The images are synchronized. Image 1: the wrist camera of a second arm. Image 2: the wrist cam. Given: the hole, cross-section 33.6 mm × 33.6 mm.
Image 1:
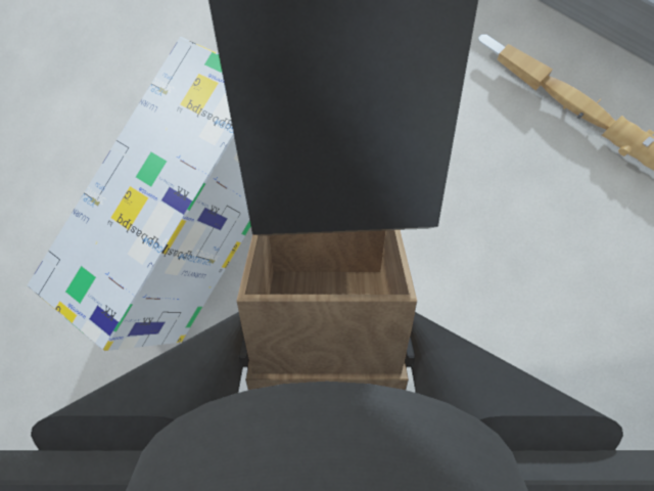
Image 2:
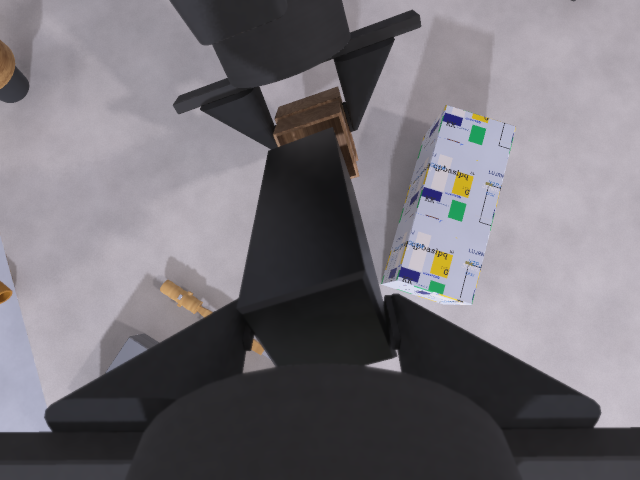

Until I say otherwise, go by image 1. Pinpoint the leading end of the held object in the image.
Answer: [340, 190]
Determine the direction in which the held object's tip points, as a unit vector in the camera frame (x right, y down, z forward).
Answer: [0.03, 0.79, 0.61]
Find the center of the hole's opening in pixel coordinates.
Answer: [326, 242]
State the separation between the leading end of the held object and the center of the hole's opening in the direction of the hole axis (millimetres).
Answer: 14.5 mm
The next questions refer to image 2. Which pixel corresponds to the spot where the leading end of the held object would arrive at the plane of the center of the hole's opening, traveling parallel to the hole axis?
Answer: [312, 157]
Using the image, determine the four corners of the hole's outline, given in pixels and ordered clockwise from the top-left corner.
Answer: [276, 136], [338, 116], [356, 175], [298, 192]
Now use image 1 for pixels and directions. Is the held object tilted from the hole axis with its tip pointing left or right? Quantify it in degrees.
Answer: Right, 2°
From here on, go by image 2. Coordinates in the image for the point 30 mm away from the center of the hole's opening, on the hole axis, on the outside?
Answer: [317, 179]
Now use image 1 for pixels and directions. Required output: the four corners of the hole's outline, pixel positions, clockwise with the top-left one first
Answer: [265, 203], [388, 203], [409, 294], [244, 294]
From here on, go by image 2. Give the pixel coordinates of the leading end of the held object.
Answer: [312, 168]
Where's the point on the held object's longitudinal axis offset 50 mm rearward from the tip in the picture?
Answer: [315, 219]
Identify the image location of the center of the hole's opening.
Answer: [317, 156]
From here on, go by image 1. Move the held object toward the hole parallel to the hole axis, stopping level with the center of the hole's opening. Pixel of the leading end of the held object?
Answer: [339, 243]
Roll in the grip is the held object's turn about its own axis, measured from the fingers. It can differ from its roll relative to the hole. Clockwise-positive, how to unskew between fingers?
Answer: +19°
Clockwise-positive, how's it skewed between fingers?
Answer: -19°
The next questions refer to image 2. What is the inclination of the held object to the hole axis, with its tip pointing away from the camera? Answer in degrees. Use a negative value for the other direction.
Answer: -1
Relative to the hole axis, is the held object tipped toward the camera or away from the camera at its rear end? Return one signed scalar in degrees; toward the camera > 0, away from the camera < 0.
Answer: -1
